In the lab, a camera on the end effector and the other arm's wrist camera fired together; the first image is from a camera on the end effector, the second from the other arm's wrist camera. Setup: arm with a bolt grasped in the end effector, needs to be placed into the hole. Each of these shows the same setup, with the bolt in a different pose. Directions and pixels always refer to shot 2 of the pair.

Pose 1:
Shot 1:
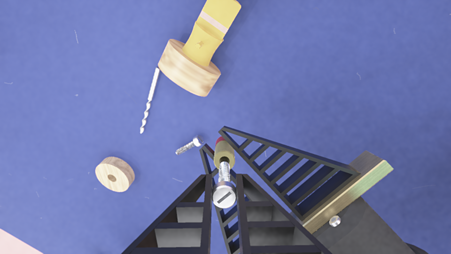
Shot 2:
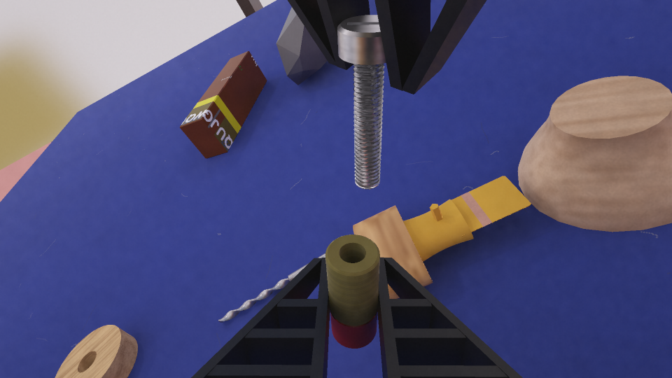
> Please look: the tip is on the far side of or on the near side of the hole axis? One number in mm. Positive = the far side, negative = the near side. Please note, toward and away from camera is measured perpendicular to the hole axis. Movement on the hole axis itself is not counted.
3

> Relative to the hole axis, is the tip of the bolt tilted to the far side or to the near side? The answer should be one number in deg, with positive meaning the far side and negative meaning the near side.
0

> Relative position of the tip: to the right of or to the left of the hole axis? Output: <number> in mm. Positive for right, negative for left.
2

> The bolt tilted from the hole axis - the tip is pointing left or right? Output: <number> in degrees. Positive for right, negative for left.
0
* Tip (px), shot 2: (367, 182)

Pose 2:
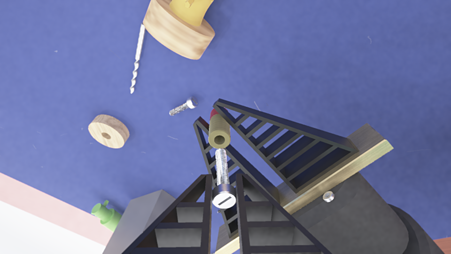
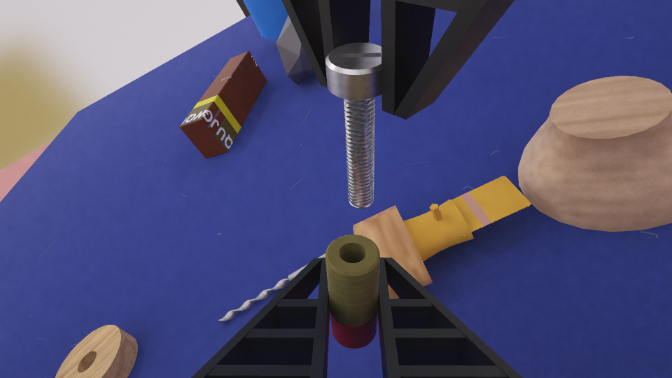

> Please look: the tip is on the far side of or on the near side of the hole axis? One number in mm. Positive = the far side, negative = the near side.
1

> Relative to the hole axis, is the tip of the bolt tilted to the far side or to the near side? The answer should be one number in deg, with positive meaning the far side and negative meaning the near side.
5

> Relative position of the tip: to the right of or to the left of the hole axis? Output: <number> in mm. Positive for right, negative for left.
1

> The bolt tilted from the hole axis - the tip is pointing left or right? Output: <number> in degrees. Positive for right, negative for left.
1
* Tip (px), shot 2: (361, 200)

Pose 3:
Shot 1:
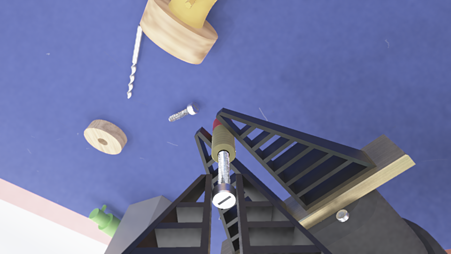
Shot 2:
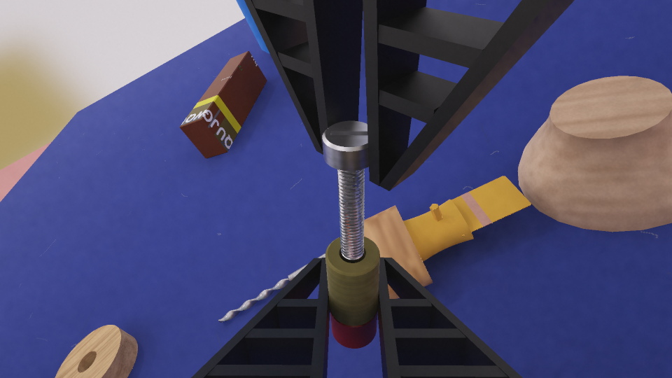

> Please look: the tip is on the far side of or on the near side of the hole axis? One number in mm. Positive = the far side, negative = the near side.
0

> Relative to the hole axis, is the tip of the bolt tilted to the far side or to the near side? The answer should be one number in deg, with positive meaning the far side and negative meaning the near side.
0

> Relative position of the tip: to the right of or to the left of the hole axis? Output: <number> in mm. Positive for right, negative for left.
0

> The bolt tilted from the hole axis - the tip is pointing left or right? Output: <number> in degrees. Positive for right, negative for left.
0
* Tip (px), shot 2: (352, 252)

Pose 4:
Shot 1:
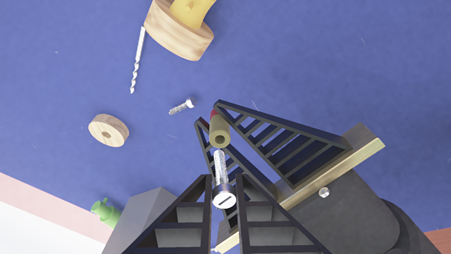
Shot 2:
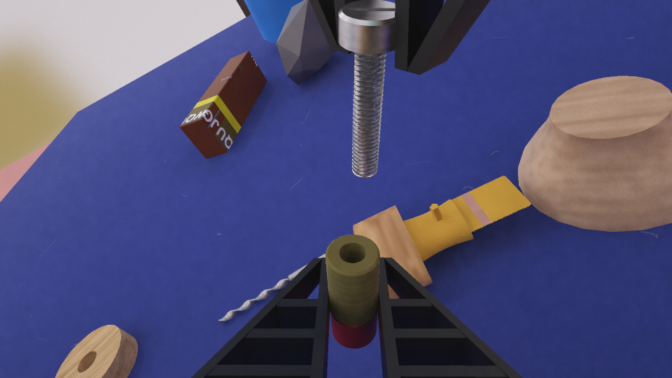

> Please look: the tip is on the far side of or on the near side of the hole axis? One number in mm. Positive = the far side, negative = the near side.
3

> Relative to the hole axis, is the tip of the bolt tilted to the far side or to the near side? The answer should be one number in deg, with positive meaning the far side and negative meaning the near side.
4

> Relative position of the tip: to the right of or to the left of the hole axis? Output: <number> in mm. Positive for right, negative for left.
2

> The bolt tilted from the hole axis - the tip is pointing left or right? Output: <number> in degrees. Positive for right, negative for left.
-2
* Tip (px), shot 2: (364, 170)

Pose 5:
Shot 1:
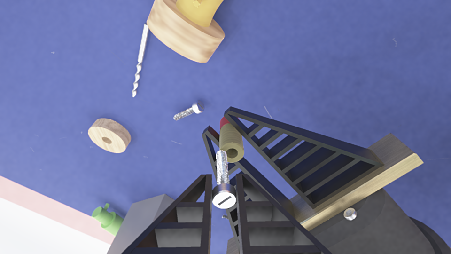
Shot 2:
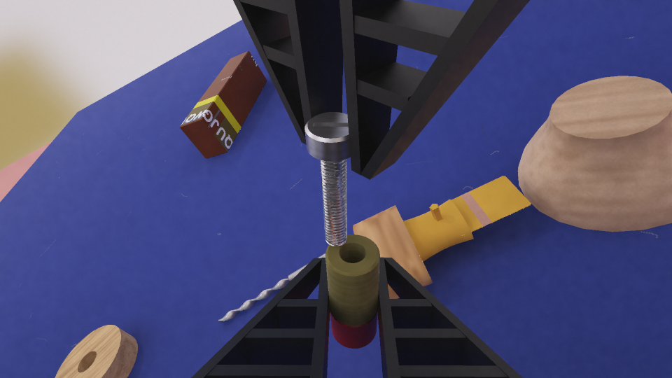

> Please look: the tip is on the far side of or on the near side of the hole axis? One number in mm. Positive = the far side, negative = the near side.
3

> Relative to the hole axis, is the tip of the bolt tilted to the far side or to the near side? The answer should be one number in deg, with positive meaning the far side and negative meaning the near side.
2

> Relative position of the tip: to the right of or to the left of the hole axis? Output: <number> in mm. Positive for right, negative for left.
-3

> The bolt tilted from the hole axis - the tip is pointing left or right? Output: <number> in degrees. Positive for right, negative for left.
-1
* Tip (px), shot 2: (336, 238)
